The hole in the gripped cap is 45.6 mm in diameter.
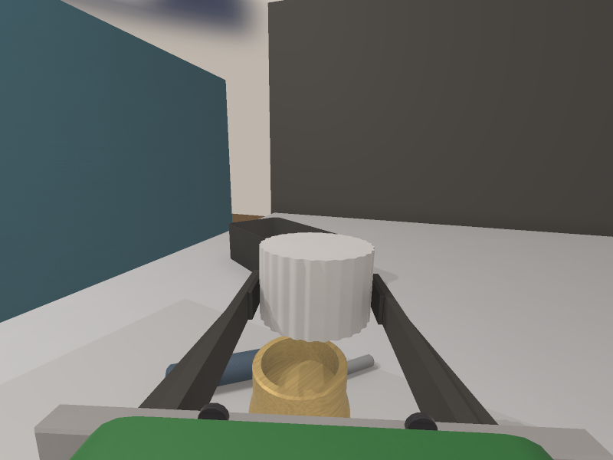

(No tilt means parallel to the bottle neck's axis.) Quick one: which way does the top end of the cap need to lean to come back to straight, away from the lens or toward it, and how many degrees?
Toward the lens, 2°
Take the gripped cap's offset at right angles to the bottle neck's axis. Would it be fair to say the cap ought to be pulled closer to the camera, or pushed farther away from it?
pulled
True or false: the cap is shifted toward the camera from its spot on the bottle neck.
False
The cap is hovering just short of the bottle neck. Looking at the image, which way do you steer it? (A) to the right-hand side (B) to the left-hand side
B
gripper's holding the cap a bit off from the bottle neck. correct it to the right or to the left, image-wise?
to the left
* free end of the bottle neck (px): x=300, y=360
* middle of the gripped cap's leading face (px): x=314, y=310
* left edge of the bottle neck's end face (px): x=254, y=359
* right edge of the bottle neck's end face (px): x=345, y=361
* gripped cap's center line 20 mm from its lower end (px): x=315, y=269
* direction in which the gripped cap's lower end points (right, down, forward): [-0.02, 0.98, 0.19]
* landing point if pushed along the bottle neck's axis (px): x=313, y=352
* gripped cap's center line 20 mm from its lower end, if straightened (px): x=315, y=270
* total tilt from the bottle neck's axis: 2°
